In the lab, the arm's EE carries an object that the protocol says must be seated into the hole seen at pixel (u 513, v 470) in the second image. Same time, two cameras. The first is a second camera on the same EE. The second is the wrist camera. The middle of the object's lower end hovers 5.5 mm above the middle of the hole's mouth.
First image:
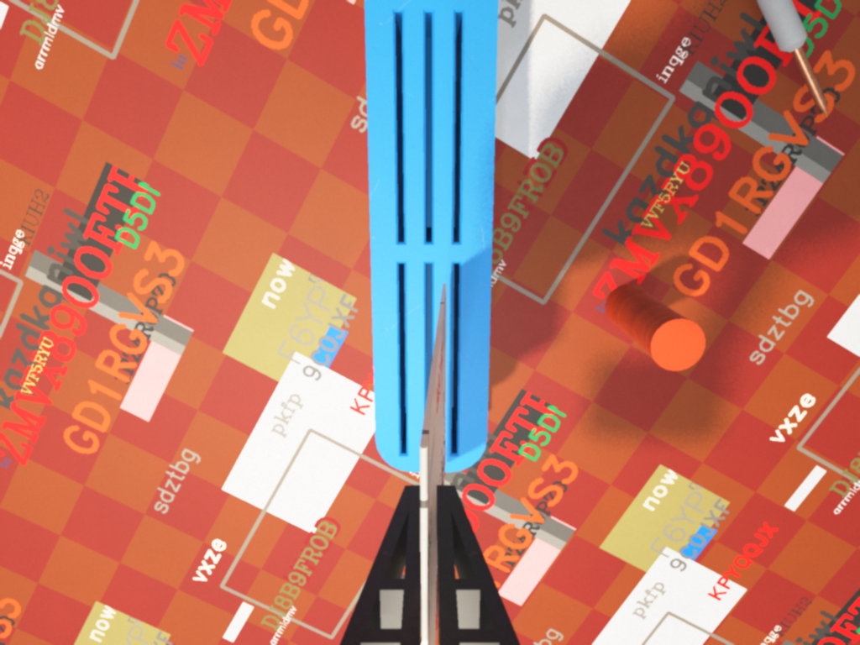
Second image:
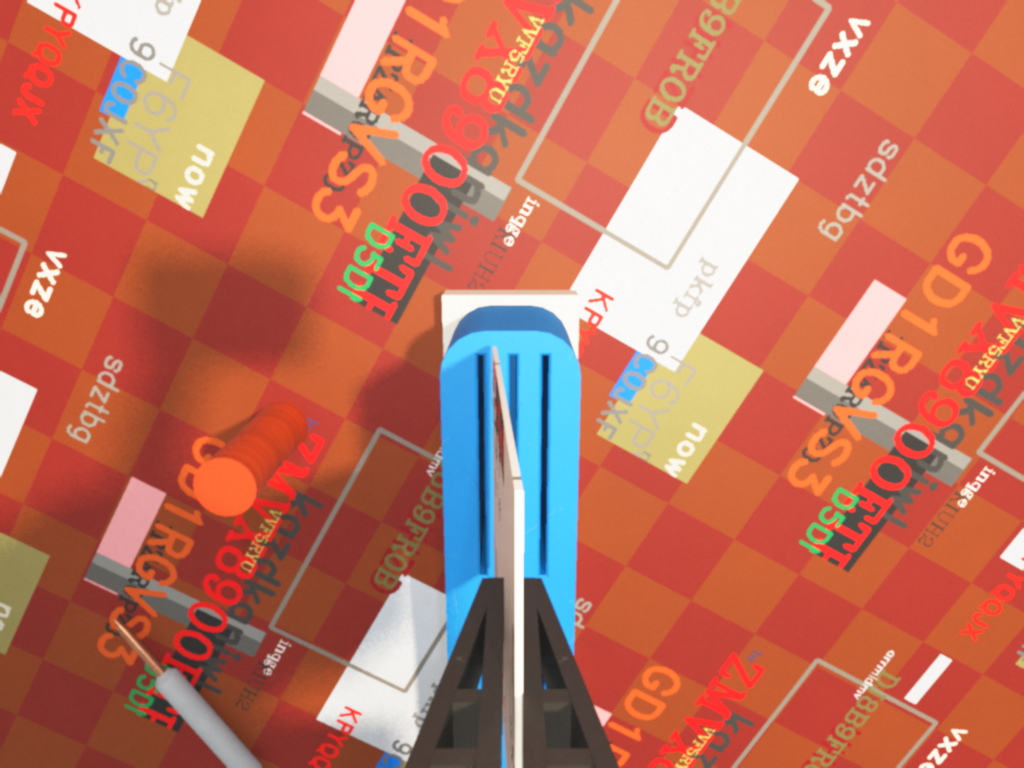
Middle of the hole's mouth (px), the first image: (429, 363)
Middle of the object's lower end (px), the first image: (444, 382)
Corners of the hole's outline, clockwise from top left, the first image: (425, 266), (432, 266), (431, 452), (426, 452)
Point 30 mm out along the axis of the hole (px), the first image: (428, 405)
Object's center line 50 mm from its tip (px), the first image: (435, 483)
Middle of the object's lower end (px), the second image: (495, 465)
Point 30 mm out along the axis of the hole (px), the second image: (513, 528)
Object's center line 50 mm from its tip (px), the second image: (504, 568)
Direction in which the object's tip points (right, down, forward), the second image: [-0.05, -0.23, 0.97]
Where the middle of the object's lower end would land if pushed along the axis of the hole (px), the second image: (495, 456)
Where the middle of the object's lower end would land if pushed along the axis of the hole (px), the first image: (443, 375)
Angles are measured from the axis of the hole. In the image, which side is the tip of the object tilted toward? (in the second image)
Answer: Left
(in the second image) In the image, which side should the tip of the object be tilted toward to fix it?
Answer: Right
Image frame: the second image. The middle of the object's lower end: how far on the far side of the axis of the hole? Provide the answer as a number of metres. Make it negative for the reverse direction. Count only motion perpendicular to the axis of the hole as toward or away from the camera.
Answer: -0.0034
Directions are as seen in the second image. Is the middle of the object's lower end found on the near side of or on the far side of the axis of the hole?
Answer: Near side
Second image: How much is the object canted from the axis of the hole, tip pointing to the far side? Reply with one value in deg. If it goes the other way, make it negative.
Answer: 2
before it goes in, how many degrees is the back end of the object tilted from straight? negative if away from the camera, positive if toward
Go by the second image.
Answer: +2°
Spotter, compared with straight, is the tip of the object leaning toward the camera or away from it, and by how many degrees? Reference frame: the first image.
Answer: Toward the camera, 2°
